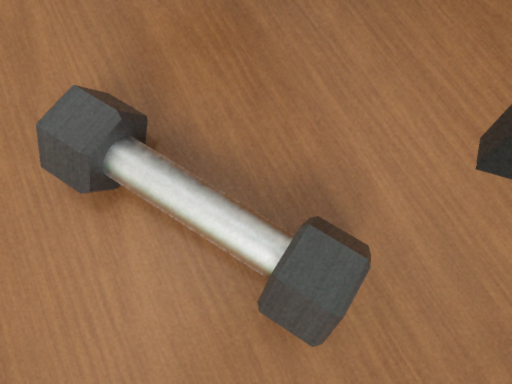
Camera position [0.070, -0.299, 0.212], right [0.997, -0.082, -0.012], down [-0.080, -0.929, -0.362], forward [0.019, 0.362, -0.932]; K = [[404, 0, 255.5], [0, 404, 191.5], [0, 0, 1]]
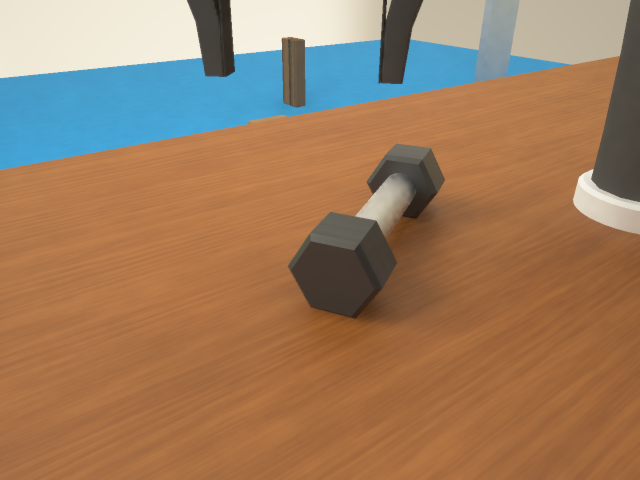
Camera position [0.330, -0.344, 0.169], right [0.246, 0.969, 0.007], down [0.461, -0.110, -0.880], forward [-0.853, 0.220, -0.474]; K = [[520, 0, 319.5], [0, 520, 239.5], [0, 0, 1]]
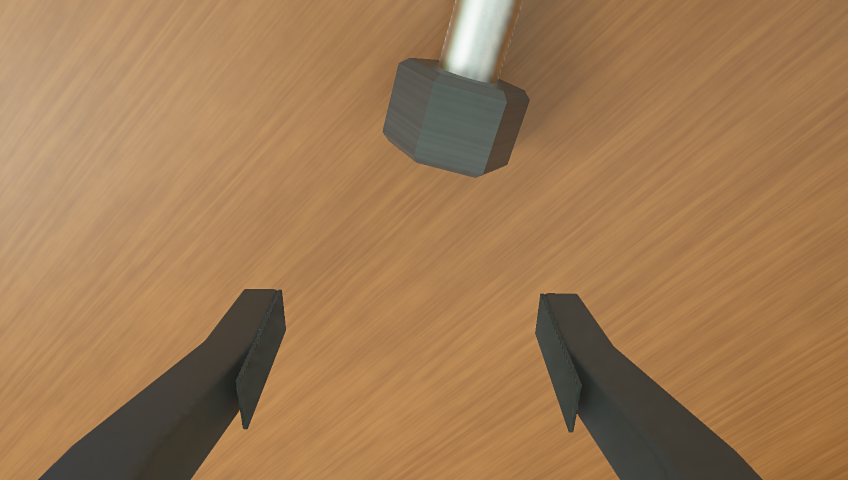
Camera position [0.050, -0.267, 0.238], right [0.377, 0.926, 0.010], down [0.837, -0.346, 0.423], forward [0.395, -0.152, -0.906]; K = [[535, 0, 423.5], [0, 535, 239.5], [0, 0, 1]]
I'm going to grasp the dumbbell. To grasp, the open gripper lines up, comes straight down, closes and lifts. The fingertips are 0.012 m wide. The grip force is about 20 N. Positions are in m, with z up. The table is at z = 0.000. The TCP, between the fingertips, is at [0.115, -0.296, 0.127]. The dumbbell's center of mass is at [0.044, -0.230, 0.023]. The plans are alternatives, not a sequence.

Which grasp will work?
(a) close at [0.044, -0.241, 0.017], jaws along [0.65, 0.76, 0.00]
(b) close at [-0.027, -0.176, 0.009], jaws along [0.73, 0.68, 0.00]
(a)

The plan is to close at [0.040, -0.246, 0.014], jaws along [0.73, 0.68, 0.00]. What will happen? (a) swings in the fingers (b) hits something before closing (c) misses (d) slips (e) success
e

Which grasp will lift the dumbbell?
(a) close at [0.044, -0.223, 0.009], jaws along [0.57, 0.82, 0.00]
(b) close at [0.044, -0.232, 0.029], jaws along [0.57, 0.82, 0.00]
(a)

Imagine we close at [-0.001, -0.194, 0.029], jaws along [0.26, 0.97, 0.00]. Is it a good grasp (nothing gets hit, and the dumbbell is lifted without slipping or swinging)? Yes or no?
No

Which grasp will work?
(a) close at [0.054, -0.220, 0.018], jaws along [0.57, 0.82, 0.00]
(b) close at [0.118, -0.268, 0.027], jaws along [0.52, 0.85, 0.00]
(a)

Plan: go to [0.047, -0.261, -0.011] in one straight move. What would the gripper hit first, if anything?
The dumbbell
